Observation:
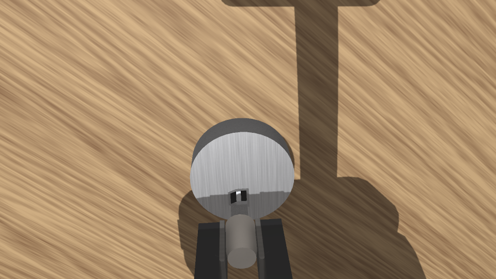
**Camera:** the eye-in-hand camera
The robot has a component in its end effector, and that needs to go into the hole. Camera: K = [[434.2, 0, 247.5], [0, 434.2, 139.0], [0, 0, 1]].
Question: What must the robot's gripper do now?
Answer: It's lined up and straight, so guide it straight in.
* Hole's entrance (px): (238, 198)
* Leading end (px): (239, 208)
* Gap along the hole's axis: 7.8 mm
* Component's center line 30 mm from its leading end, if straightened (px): (241, 253)
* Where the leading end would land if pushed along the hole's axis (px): (238, 198)
